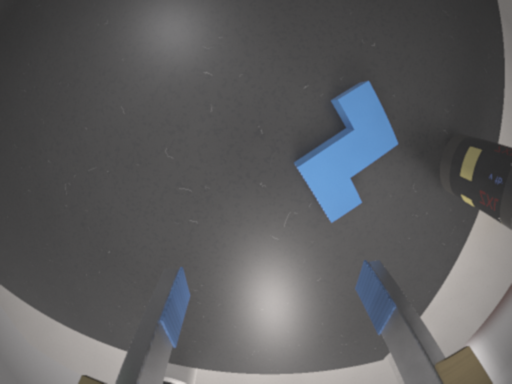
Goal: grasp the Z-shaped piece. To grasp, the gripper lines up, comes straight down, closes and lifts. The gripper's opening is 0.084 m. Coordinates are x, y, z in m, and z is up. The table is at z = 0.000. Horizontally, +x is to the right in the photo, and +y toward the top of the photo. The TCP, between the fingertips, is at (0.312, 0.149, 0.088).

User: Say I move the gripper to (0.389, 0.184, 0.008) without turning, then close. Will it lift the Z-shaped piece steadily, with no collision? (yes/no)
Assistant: no
